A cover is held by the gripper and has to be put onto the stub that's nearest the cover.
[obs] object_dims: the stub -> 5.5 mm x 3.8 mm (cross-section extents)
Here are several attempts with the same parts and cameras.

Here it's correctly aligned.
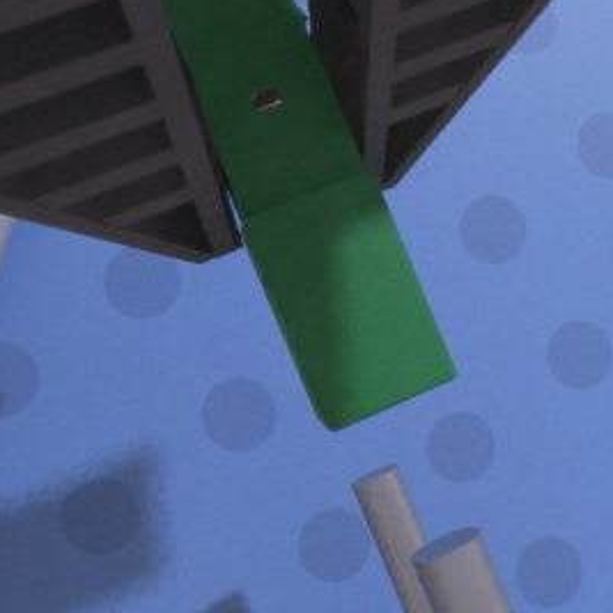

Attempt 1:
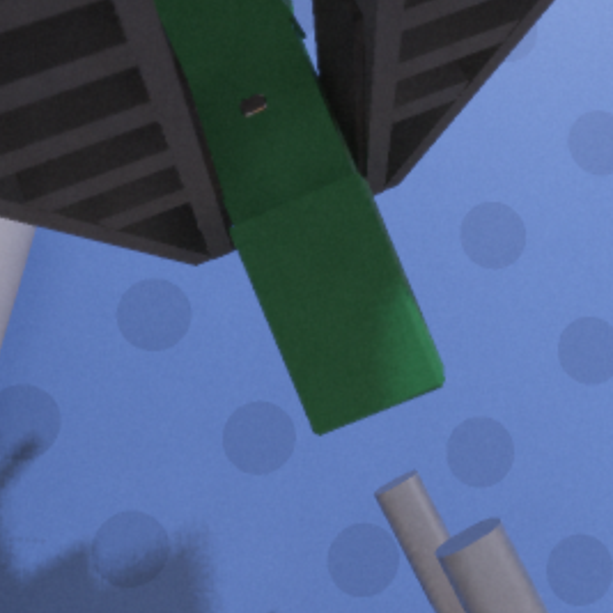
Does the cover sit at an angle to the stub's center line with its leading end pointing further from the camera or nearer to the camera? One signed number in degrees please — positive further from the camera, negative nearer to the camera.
2
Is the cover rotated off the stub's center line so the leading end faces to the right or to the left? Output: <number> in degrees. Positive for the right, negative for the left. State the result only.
-5
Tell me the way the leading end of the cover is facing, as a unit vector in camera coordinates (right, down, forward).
[0.38, 0.92, 0.02]
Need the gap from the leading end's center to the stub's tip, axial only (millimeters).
12 mm

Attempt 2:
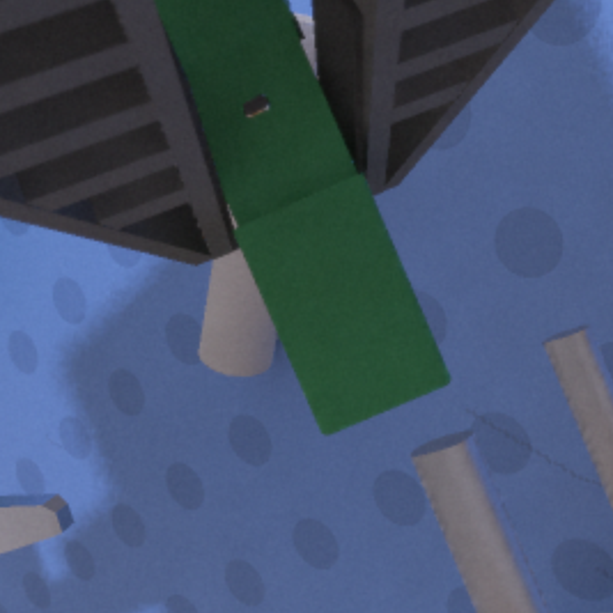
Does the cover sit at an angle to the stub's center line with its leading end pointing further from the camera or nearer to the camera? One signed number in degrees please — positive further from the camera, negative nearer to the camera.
1
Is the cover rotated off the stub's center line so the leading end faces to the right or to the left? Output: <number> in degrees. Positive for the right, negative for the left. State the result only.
0
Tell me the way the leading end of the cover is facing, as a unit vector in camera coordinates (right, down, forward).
[0.40, 0.92, 0.03]
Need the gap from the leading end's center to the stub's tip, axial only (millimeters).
5 mm

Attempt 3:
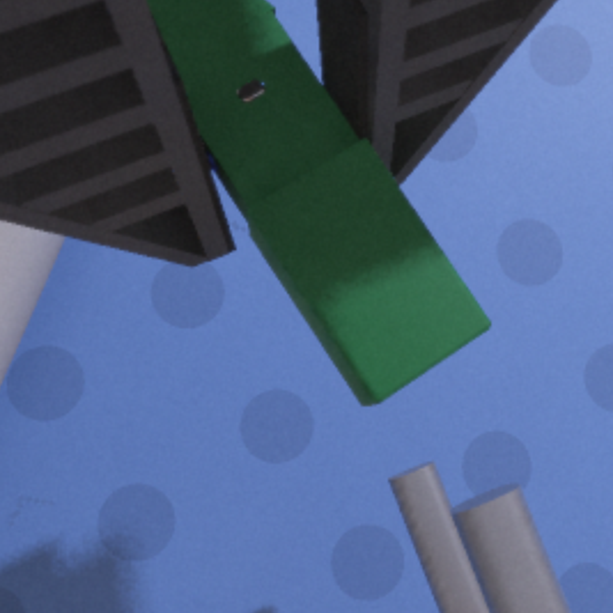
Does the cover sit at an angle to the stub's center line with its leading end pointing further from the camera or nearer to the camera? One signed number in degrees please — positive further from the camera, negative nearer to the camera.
1
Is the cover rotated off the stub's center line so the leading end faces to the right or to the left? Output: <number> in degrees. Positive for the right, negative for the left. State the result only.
12
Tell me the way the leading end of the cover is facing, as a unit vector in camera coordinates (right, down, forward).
[0.55, 0.83, -0.07]
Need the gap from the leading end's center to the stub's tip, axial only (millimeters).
10 mm
